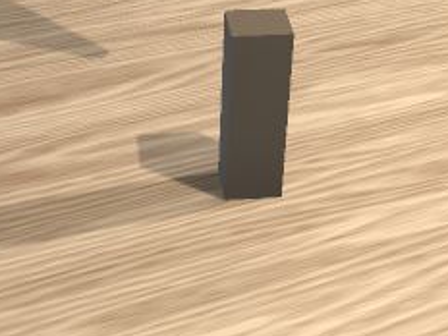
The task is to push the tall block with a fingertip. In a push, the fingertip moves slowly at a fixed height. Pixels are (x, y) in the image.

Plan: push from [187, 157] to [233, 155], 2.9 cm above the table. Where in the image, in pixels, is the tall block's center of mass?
[253, 106]

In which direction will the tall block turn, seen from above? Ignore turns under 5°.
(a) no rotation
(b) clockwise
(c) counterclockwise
c
